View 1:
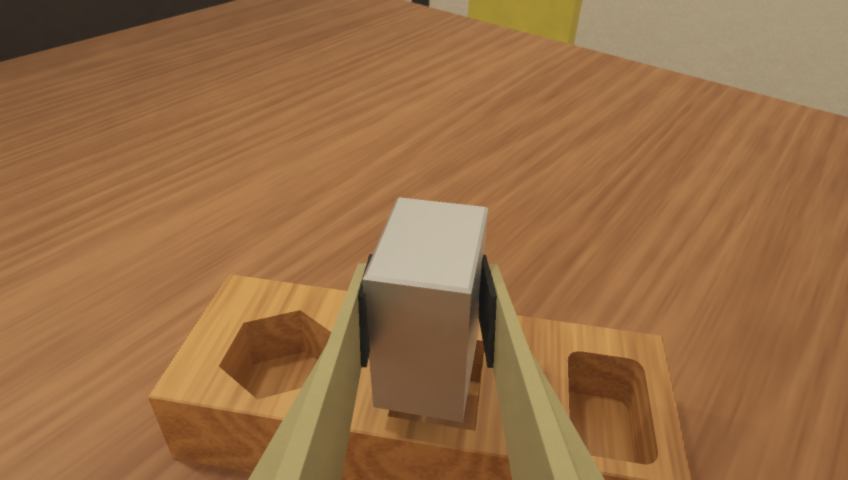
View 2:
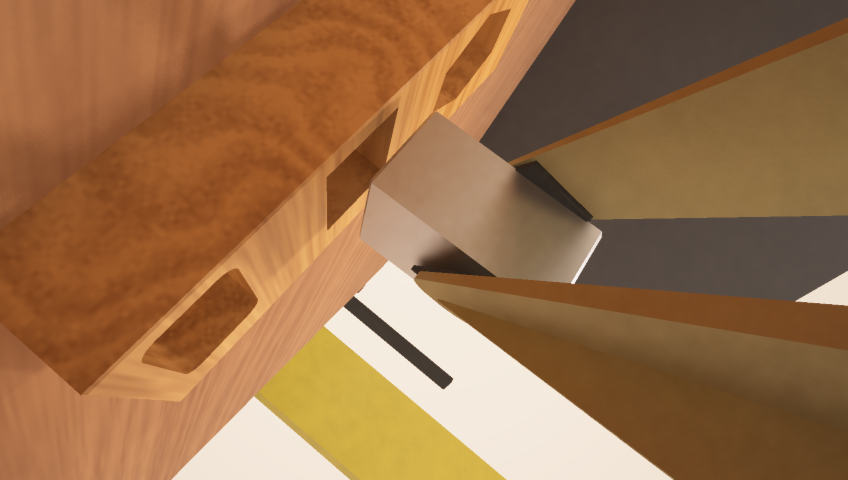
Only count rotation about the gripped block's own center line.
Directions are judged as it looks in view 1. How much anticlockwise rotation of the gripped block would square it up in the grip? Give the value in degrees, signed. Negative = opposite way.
10.9
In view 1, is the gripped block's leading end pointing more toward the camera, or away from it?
Away
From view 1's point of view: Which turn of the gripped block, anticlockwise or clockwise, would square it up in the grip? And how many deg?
10.9° anticlockwise
